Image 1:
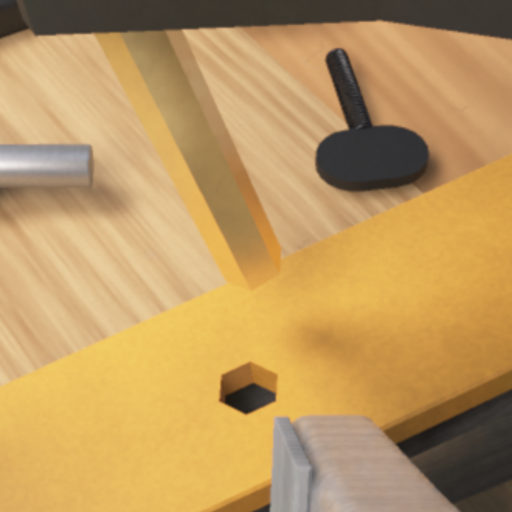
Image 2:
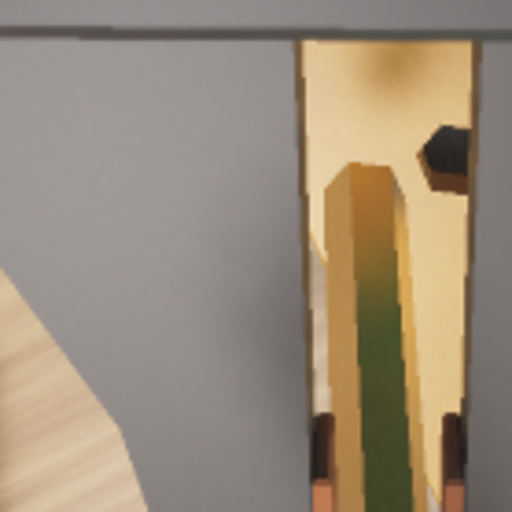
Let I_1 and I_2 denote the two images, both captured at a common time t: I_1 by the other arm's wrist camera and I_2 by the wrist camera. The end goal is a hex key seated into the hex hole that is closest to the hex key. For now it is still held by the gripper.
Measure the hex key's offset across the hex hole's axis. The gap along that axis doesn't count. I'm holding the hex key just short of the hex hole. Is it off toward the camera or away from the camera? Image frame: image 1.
It's off away from the camera.
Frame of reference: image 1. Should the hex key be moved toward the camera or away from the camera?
toward the camera
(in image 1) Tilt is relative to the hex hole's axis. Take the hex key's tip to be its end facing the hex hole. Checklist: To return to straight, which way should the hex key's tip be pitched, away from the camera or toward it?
The tip should be pitched 3° toward the camera.
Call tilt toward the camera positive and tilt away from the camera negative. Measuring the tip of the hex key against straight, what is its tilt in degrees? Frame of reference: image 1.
-3°
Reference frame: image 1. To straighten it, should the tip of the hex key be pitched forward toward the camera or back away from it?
The tip should be pitched forward toward the camera.
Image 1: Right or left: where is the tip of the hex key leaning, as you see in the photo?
right
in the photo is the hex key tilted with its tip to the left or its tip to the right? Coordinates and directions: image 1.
right
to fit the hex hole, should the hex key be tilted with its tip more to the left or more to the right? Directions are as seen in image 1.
left
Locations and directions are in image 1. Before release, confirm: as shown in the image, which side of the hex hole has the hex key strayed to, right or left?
Right
